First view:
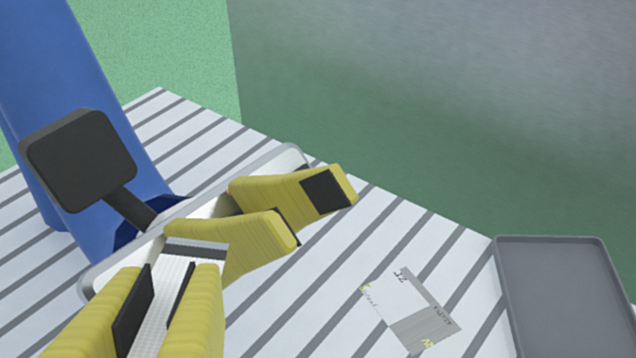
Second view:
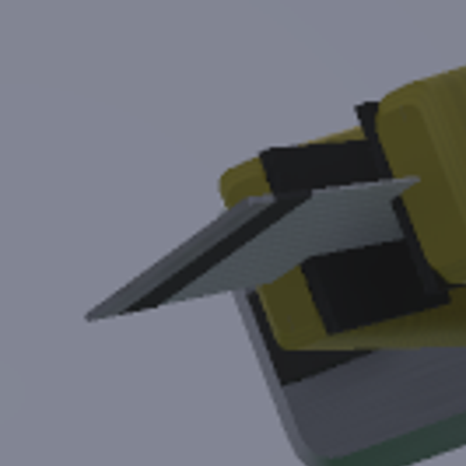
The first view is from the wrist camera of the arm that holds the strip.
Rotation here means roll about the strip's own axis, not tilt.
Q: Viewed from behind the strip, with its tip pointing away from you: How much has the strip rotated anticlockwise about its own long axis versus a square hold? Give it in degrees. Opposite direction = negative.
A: -10.4
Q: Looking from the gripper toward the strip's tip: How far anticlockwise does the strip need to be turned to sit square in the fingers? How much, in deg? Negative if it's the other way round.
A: 10.4
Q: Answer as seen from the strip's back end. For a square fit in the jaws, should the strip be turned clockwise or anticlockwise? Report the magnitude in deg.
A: Anticlockwise, 10.4 degrees
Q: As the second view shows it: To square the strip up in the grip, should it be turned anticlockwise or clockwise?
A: Clockwise
